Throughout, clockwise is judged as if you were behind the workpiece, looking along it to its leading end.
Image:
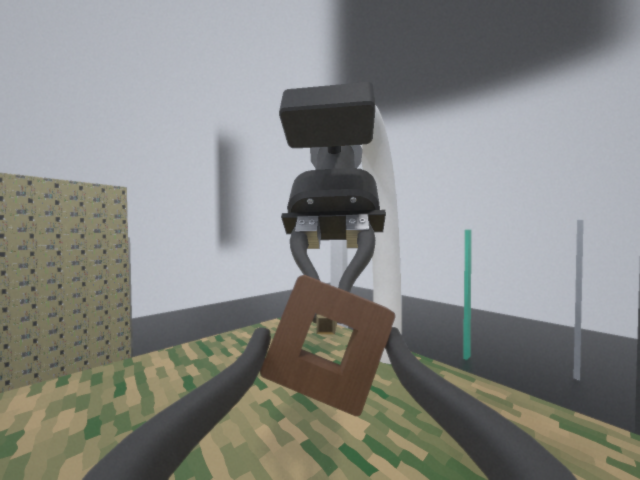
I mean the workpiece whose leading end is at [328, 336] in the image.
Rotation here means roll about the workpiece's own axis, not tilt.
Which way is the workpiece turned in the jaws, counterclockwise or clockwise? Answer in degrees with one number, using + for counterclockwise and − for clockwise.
-22

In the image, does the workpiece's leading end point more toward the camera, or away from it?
away
